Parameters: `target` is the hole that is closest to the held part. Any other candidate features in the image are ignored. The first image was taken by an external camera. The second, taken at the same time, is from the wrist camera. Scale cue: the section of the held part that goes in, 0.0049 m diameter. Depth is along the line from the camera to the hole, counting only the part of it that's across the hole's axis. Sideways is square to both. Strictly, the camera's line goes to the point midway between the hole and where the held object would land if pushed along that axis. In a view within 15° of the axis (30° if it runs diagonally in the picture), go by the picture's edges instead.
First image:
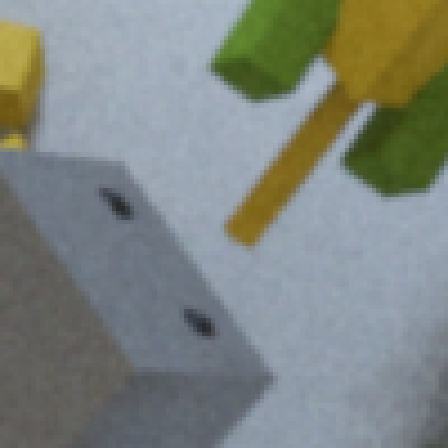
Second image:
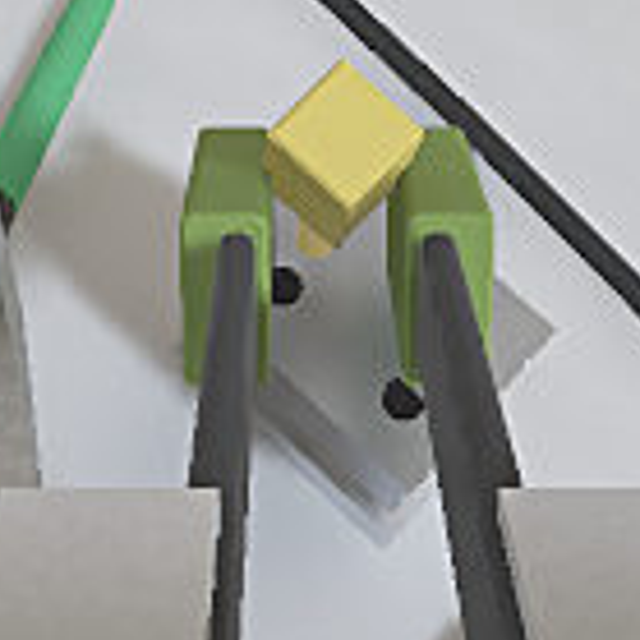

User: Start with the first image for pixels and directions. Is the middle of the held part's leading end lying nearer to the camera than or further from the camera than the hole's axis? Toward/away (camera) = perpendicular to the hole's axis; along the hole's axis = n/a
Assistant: Nearer
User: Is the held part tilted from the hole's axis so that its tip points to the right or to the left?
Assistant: Right
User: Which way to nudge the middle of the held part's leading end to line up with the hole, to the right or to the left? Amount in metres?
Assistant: 0.0035 m right
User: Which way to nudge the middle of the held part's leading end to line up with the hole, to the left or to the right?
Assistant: Right
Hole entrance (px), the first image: (199, 323)
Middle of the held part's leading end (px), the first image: (239, 235)
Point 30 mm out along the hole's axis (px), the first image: (338, 162)
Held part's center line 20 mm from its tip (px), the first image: (327, 120)
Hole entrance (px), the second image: (282, 286)
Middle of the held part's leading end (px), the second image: (315, 238)
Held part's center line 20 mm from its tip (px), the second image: (326, 198)
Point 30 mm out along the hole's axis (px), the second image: (280, 230)
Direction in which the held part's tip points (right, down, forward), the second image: [-0.05, 0.26, 0.96]
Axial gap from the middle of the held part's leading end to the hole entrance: 0.0148 m
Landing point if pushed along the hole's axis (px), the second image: (313, 266)
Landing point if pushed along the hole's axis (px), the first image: (171, 314)
